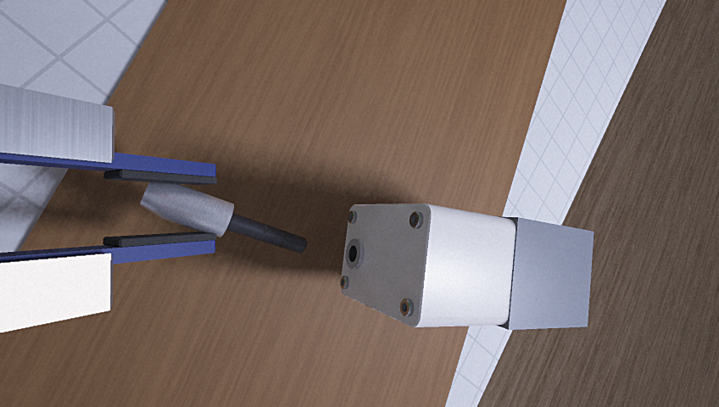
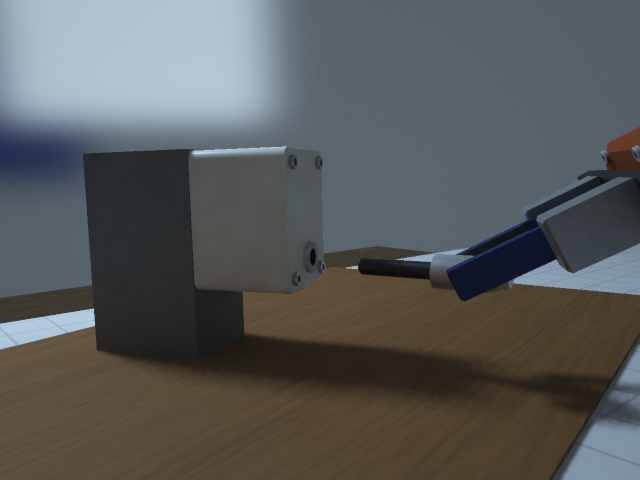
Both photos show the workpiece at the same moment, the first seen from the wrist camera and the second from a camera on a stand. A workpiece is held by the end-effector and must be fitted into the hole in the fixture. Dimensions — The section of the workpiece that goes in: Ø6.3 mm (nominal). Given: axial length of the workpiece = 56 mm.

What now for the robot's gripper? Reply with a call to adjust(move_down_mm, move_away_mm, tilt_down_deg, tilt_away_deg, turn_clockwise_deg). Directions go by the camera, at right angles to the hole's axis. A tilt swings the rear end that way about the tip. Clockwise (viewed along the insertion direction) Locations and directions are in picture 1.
adjust(1.1, -2.7, 12, 1, 0)
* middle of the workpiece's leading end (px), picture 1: x=304, y=246
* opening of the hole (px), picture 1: x=352, y=253
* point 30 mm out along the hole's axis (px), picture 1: x=279, y=247
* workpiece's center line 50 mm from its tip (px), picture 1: x=164, y=199
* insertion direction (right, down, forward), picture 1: [0.87, 0.14, 0.48]
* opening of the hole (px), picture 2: x=312, y=257
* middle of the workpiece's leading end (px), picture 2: x=360, y=265
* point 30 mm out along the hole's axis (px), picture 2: x=387, y=259
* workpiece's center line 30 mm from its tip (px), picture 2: x=436, y=271
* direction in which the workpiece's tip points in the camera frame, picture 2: [-0.84, -0.04, 0.53]
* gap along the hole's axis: 20 mm
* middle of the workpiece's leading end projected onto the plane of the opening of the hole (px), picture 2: x=312, y=264
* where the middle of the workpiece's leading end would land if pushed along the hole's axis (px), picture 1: x=349, y=250

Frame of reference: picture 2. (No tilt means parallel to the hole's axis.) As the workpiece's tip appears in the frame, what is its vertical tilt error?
Tip tilted up

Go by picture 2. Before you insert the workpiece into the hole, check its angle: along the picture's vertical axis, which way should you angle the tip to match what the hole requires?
Down
